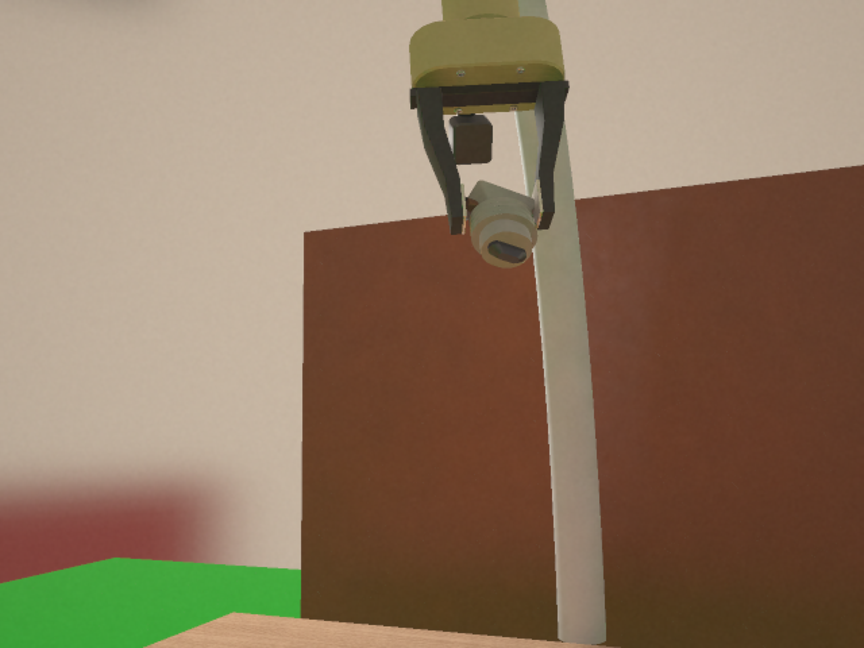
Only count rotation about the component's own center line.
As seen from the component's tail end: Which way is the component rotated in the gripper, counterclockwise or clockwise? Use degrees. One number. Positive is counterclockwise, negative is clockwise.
+27
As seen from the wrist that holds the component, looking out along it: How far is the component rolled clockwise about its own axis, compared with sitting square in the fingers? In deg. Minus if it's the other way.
-27
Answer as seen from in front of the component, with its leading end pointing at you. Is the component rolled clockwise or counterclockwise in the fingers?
clockwise
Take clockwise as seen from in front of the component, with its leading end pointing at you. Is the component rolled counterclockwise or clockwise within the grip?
clockwise
